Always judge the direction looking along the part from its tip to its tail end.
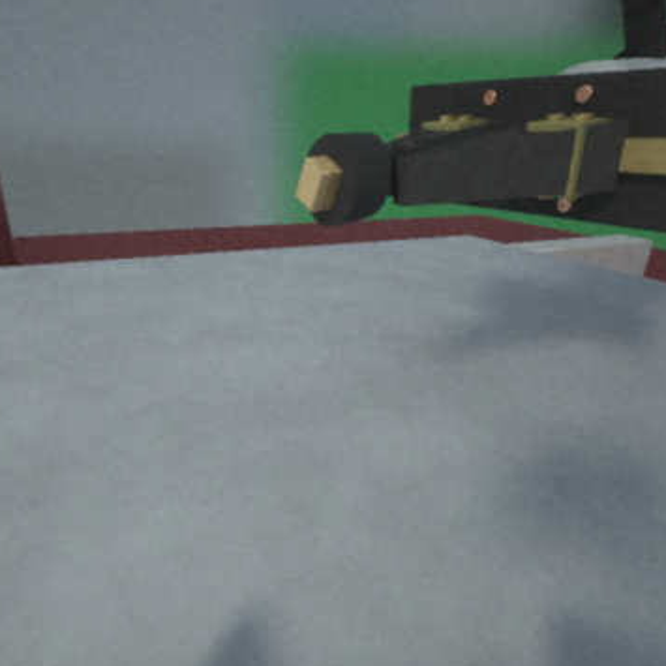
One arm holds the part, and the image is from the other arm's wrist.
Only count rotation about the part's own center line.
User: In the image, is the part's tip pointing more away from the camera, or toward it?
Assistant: toward

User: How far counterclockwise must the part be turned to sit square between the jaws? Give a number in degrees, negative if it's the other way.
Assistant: 28
